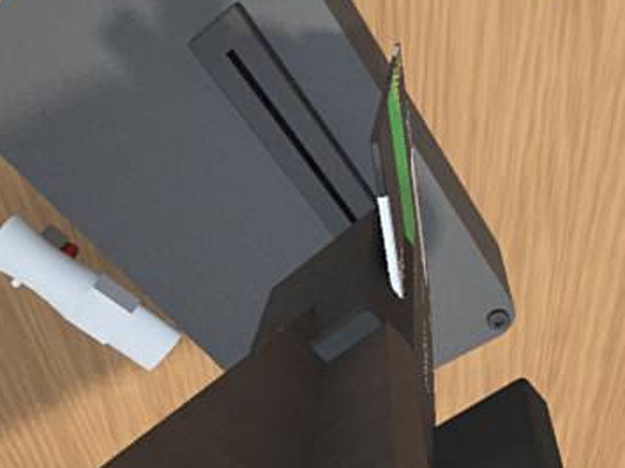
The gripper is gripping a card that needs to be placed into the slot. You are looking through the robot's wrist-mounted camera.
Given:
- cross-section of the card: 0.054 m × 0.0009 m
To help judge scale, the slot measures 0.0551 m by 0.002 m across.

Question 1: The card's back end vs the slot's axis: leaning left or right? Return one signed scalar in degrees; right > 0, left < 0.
-1
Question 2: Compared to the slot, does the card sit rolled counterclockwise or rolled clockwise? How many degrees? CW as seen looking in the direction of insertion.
clockwise, 26 degrees
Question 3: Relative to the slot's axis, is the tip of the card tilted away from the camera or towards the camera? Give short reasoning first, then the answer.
If it were straight, the card would be seen about 20° from end-on
It's seen about 15° from end-on
Its back end leans 20 - 15 = 5° towards the camera, so its tip points away from the camera
=> away
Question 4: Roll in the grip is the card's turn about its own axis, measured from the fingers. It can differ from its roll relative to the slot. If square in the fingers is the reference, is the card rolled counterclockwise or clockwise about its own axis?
clockwise
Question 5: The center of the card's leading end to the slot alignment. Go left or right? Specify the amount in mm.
left, 22.8 mm
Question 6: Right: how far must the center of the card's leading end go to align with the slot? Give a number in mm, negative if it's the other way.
-22.8
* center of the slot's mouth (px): [313, 165]
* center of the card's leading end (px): [414, 181]
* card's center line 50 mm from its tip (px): [414, 270]
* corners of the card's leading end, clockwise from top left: [396, 51], [401, 50], [429, 287], [426, 288]
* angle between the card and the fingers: 5 degrees
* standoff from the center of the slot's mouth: 6.2 mm
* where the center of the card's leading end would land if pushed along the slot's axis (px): [414, 171]
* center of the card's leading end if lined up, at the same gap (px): [309, 175]
